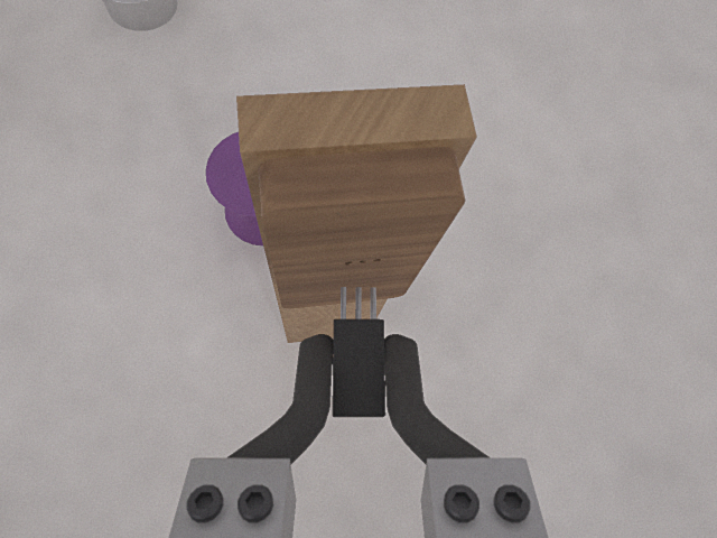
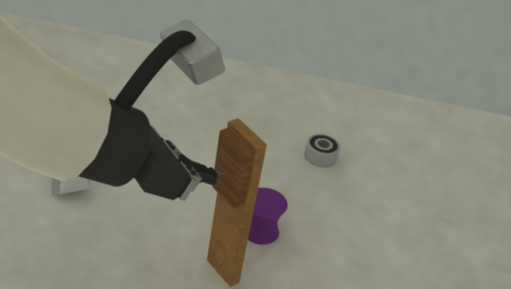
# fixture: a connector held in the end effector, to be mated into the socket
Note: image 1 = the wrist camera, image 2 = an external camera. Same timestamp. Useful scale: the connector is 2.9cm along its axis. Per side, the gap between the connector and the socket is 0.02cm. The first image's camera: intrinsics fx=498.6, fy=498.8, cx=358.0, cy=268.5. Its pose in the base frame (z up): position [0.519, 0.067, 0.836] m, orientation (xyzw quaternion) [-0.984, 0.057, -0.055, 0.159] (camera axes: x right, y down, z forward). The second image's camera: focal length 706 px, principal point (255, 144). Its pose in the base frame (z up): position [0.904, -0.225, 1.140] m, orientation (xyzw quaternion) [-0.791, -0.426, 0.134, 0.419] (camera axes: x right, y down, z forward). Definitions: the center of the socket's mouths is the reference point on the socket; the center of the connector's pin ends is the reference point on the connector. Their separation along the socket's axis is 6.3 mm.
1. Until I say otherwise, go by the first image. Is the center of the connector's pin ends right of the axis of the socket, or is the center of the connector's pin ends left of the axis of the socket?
left

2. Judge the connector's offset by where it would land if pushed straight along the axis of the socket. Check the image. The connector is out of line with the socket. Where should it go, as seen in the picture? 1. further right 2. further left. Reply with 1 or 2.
1

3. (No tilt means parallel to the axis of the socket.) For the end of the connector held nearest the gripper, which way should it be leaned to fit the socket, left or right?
right

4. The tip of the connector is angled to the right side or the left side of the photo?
It is angled to the right side.

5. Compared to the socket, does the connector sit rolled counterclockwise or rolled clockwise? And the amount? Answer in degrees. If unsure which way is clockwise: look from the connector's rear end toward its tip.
2.7° counterclockwise

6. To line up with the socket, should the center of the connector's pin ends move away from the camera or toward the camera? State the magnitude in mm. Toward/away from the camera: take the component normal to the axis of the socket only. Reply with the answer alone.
0 mm
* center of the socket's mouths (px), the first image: (362, 261)
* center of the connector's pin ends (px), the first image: (358, 287)
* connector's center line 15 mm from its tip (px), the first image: (358, 351)
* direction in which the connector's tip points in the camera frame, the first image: [0.00, -0.95, 0.31]
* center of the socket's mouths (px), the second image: (229, 169)
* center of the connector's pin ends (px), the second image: (222, 170)
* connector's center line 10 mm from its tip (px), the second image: (212, 172)
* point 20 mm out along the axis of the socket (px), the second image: (211, 176)
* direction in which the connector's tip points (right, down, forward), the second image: [0.86, -0.22, 0.46]
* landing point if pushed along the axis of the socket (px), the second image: (228, 168)
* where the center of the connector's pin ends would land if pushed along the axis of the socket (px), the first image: (354, 262)

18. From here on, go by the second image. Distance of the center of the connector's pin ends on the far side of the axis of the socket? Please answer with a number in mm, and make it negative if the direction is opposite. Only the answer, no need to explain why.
1

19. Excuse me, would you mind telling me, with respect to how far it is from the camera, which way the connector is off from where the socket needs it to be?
Too far from the camera
